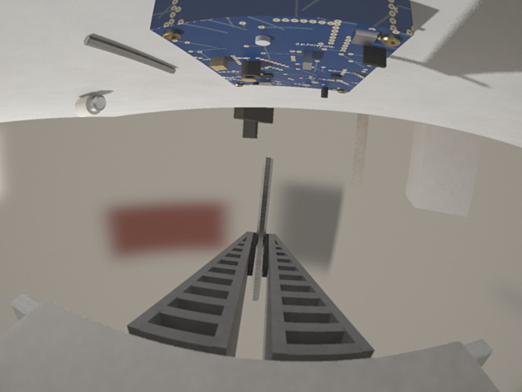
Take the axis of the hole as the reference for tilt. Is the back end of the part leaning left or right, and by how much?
Left, 1.7°
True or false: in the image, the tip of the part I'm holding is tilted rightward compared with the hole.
True
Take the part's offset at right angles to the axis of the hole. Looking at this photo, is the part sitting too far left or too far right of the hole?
It's sitting too far right.
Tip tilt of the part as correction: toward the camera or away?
As correction, the tip should be tilted 2.3° toward the camera.
